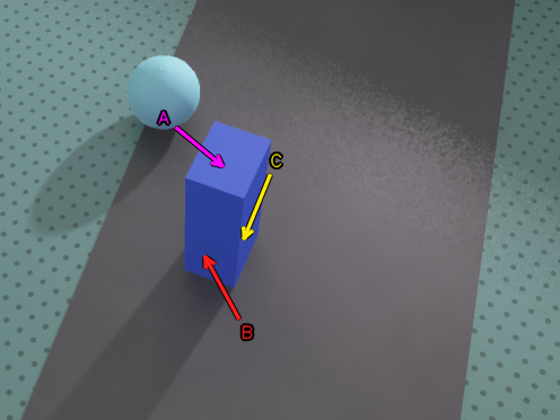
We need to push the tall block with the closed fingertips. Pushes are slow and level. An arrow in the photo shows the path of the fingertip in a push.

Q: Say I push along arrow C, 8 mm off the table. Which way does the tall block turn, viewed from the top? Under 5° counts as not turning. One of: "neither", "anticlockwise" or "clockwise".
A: clockwise
